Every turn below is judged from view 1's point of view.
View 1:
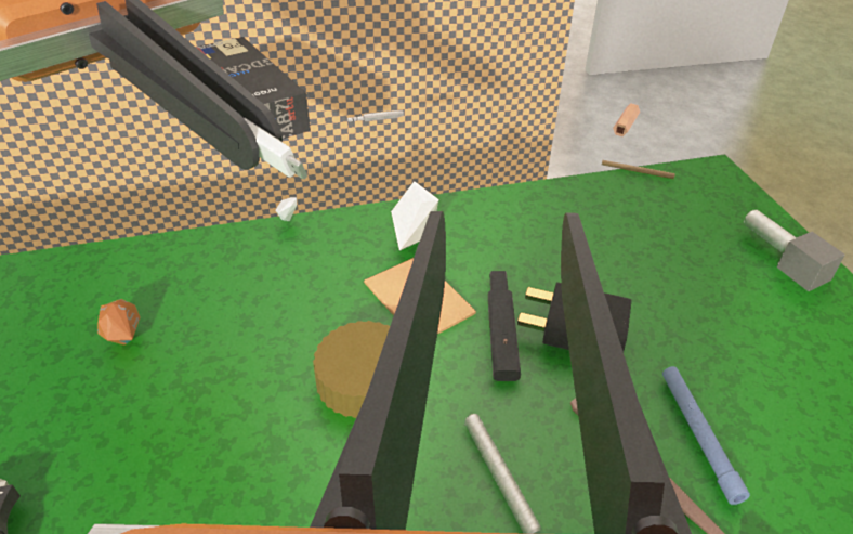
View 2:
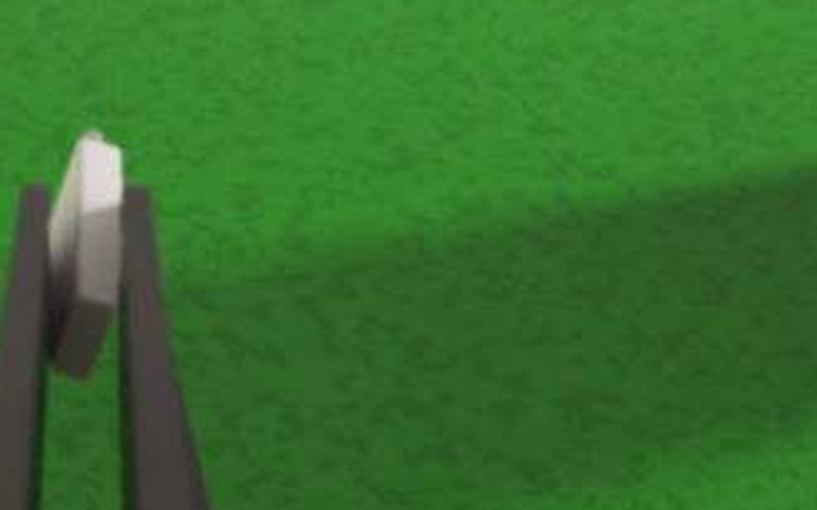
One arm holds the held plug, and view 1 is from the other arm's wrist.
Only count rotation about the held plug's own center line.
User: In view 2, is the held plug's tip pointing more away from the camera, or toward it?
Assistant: Away

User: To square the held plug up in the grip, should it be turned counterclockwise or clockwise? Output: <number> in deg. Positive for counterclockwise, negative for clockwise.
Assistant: -16
